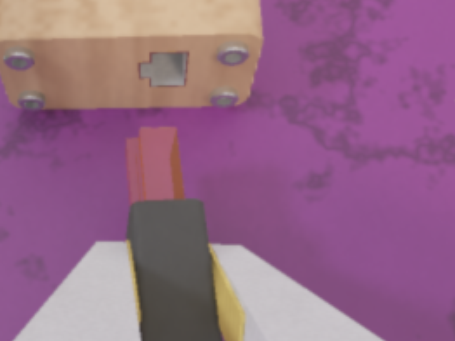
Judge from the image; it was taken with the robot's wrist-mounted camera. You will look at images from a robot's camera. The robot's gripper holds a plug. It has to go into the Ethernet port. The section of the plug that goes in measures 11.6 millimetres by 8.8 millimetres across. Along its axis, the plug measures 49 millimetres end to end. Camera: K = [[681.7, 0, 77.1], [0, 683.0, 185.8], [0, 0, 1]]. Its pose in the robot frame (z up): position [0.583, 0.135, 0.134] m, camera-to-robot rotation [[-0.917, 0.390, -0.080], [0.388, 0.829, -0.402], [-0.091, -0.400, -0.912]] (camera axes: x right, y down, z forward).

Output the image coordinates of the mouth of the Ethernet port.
[168, 69]

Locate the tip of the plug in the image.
[155, 142]

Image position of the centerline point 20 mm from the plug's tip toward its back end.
[165, 243]

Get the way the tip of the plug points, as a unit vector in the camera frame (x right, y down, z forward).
[-0.04, -0.90, 0.44]

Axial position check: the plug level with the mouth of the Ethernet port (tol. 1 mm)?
no

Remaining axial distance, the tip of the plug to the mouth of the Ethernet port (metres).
0.019 m

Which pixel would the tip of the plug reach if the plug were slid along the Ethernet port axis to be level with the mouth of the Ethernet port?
[153, 58]

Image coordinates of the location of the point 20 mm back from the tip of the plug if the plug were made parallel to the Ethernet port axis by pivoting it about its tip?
[156, 245]

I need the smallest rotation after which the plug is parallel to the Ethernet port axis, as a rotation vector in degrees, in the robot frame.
[-2, 1, -4]

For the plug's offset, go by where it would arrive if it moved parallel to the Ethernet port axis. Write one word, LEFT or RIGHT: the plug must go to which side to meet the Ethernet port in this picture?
RIGHT

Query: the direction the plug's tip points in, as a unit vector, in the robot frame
[-0.35, -0.94, -0.04]

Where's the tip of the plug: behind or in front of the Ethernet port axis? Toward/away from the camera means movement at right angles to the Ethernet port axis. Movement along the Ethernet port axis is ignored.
in front

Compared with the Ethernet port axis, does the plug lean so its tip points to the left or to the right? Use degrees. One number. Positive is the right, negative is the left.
-4.6

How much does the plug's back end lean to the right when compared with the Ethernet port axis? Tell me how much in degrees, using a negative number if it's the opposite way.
4.6

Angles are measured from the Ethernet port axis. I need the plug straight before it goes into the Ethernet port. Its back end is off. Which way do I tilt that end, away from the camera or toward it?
Away from the camera.

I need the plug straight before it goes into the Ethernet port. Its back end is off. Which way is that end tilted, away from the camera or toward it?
Toward the camera.
